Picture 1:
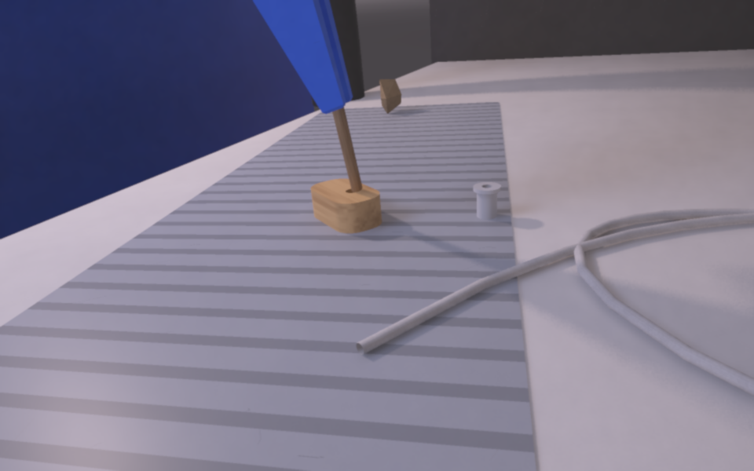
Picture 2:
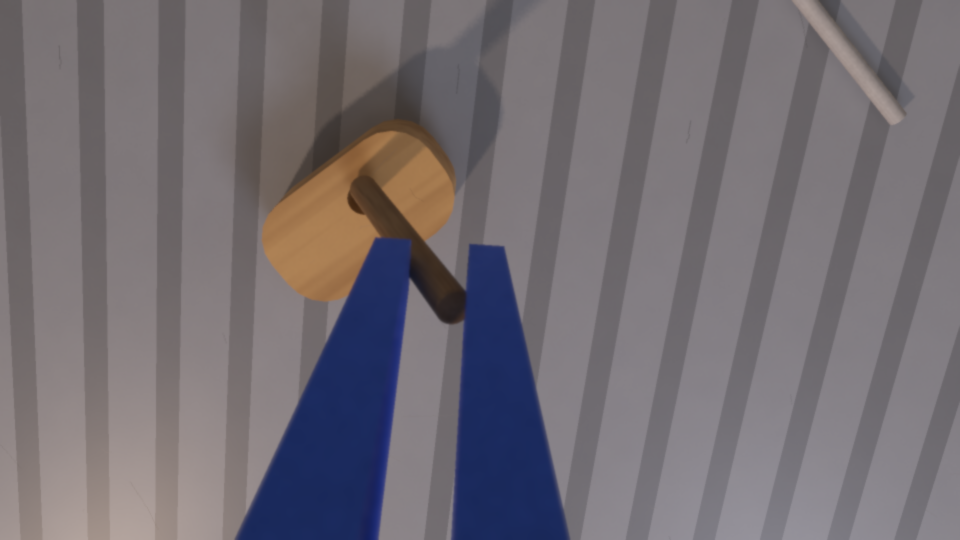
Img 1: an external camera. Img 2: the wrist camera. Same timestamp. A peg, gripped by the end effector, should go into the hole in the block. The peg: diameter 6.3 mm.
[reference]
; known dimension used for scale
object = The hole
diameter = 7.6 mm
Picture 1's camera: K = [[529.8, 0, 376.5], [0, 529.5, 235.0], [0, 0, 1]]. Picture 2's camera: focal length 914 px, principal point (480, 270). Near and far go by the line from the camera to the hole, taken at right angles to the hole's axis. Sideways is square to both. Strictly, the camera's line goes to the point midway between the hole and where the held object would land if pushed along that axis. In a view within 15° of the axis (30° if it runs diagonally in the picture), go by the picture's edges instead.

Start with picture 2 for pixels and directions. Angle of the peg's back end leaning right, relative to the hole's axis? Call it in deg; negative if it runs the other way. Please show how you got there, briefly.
Tip at (363, 188)
50 mm back along its center line: (423, 267)
If it were straight, that would be at (329, 254)
The difference has a component of 90.2 px right
At about 5.62 px/mm, that's 90.2 / 5.62 = 16.0 mm
Its back end leans asin(16.0 / 50) = 19° that way, so its tip points left
So: 19
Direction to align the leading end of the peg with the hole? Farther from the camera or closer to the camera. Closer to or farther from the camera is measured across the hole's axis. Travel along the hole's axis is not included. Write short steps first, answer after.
Picture 2: tip at (363, 188), hole at (363, 198)
Picture 1: tip at (357, 188), hole at (352, 190)
Let g be the gap along the axis, d the offset away from picture 2's camera, and s the offset to the right in picture 2
s ≈ -1.2 mm
In picture 2 it looks -2.1 mm out along the axis: 0.27 g + 0.96 d + 0.01 s = -2.1
In picture 1 it looks 0.9 mm out along the axis: 0.95 g + 0.18 d - 0.25 s = 0.9
Solving: g = 1.1 mm, d = -2.5 mm
So: farther
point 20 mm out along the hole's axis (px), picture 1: (348, 155)
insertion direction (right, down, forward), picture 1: [0.08, 0.92, 0.39]
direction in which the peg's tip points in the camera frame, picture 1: [0.16, 0.73, 0.66]
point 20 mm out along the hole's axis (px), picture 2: (352, 222)
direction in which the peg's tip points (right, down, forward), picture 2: [-0.33, -0.36, 0.87]
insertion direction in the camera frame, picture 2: [0.00, -0.32, 0.95]
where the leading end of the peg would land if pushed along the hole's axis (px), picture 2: (363, 187)
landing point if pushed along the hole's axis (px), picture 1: (357, 190)
